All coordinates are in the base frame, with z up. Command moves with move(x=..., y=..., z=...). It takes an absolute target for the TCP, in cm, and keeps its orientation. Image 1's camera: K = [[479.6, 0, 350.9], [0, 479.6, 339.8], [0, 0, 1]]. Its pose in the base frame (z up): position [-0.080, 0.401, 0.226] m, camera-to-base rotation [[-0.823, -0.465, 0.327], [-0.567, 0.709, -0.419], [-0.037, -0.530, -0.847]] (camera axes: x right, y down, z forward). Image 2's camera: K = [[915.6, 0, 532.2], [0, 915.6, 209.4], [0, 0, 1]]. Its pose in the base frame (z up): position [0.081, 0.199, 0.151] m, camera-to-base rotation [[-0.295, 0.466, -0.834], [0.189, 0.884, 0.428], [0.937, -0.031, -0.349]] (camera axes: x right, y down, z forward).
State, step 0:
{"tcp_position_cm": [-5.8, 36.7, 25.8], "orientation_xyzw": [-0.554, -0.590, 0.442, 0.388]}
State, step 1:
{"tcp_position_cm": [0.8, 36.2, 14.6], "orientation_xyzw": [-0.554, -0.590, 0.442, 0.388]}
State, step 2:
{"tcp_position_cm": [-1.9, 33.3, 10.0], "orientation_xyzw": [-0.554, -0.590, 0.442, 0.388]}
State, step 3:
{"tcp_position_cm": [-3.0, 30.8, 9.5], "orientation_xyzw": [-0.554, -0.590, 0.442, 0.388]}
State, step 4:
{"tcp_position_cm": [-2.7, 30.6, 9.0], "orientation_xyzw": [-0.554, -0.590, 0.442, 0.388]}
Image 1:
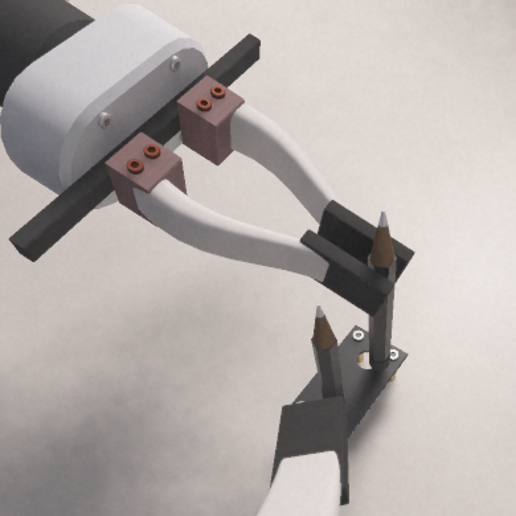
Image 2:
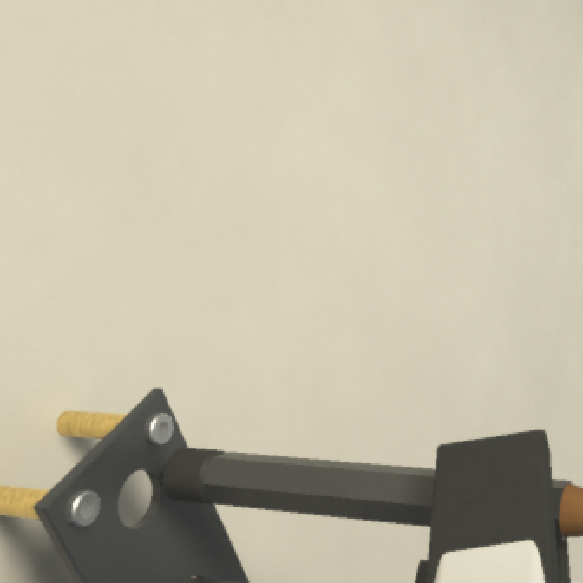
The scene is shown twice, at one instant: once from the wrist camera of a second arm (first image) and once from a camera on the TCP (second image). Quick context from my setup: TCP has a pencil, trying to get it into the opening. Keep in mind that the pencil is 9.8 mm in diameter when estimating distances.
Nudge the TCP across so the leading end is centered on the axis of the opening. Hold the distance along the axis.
move(x=-2.0, y=30.6, z=9.0)
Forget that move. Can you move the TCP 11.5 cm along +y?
move(x=-2.7, y=42.1, z=9.0)
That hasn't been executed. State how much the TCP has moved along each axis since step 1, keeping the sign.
[-3.5, -5.6, -5.6]
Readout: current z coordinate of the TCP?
9.0
